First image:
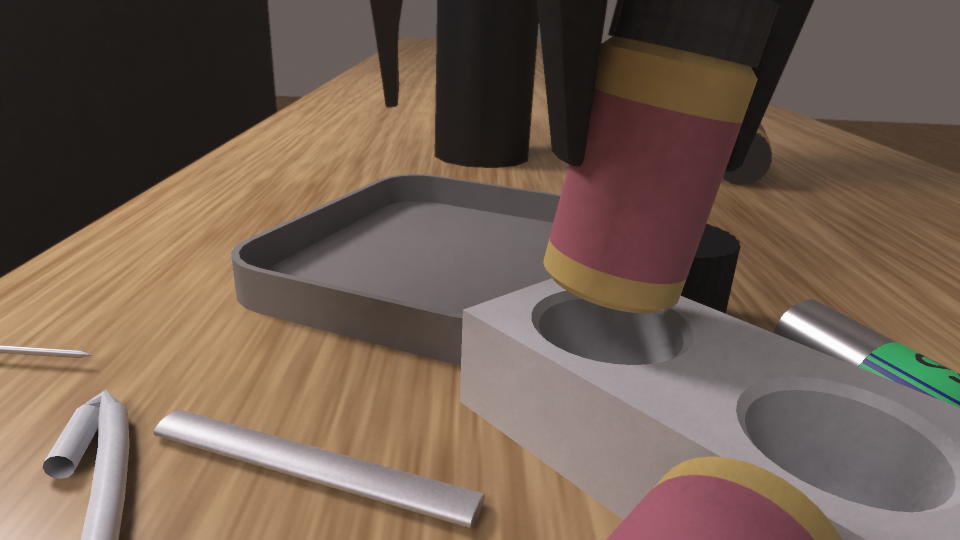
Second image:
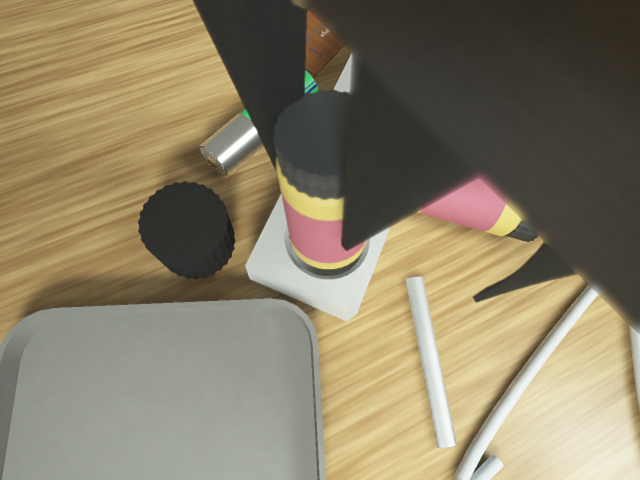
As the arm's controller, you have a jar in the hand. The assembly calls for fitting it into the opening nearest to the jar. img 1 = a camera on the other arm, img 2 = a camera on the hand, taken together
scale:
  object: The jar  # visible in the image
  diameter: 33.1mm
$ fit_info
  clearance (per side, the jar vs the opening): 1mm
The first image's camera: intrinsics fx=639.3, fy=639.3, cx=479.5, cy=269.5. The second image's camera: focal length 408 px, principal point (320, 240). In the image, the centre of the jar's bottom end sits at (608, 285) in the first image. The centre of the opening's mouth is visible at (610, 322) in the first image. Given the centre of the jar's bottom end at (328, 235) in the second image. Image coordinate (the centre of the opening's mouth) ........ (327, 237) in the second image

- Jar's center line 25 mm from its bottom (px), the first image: (638, 186)
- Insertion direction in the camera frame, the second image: [-0.09, 0.31, 0.95]
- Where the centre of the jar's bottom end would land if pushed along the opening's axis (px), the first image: (603, 319)
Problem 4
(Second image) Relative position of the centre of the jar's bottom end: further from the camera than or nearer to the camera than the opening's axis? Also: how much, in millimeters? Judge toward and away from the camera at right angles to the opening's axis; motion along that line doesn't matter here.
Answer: 2.1 mm nearer
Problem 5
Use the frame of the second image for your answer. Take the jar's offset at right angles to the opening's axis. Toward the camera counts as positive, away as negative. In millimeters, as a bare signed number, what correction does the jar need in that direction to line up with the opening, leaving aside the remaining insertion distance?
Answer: -2.1
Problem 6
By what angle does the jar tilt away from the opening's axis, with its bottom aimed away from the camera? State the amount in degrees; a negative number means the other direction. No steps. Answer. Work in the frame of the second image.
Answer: -6
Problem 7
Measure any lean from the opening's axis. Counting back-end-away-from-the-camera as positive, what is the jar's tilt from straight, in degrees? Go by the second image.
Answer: 6 degrees
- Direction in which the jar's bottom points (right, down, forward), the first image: [-0.21, 0.91, 0.36]
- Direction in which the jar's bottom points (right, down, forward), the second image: [0.02, 0.43, 0.90]
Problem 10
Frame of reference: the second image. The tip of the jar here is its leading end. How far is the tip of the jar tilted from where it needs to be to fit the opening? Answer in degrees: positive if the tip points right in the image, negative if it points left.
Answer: +8°
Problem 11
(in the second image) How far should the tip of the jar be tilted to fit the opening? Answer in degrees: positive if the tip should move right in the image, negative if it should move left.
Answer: -8°
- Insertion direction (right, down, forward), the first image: [-0.04, 0.92, 0.40]
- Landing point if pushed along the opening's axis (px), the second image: (326, 241)
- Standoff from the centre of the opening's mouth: 9.3 mm
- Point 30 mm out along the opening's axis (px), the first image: (627, 205)
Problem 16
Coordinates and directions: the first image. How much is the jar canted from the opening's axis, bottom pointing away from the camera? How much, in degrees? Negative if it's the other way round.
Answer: -4
